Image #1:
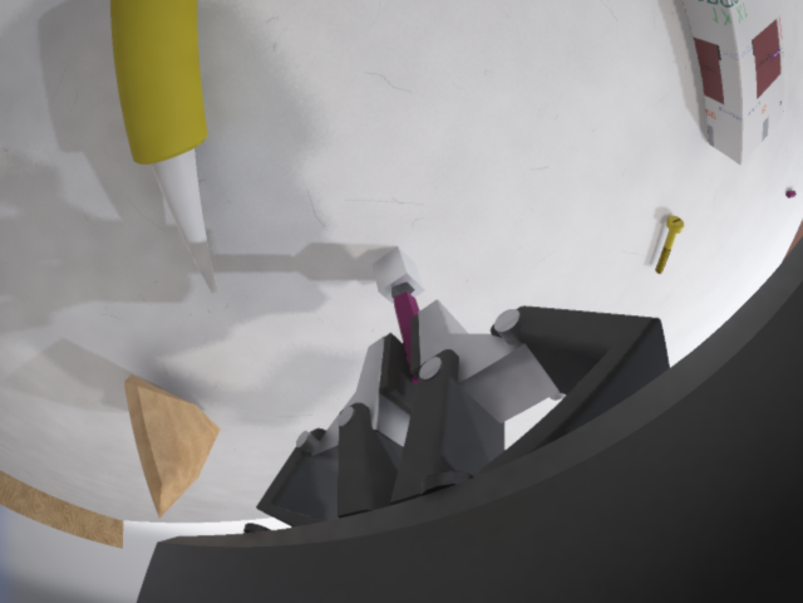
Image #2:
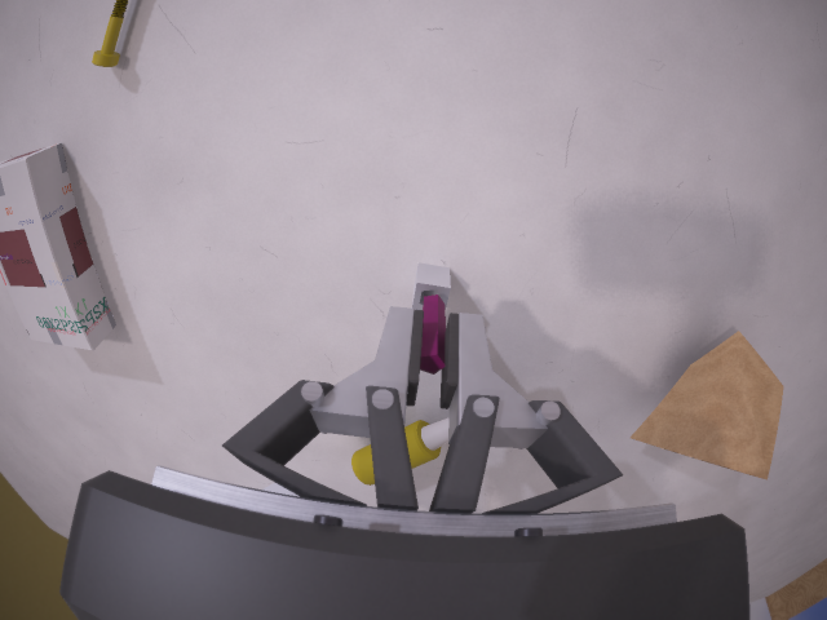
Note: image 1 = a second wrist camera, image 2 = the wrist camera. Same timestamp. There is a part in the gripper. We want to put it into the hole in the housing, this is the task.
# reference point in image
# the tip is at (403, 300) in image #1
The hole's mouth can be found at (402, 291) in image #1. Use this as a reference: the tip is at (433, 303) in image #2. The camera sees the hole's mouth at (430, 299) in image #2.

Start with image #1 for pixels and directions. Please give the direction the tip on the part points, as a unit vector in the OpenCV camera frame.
[-0.19, -0.69, 0.70]
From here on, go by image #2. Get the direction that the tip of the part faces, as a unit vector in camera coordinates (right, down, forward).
[0.06, -0.59, 0.81]
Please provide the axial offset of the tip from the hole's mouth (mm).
3.0 mm
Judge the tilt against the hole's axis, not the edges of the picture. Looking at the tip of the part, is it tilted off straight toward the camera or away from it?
Toward
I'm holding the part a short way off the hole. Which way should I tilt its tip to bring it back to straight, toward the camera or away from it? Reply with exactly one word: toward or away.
away
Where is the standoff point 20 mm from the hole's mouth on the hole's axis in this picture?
(429, 340)
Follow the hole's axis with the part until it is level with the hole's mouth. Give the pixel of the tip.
(433, 298)
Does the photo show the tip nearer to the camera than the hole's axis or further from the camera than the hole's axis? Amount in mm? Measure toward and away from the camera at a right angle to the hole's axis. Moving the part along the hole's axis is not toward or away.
Nearer, 0.4 mm
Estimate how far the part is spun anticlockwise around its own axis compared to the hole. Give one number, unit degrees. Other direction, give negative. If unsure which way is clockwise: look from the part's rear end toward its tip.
+4.3
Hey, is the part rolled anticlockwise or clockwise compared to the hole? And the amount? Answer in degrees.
Anticlockwise, 4.3°
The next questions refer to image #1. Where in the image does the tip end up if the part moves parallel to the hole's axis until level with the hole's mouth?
(401, 293)
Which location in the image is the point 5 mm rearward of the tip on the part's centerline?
(407, 313)
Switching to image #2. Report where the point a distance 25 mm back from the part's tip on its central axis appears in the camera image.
(431, 362)
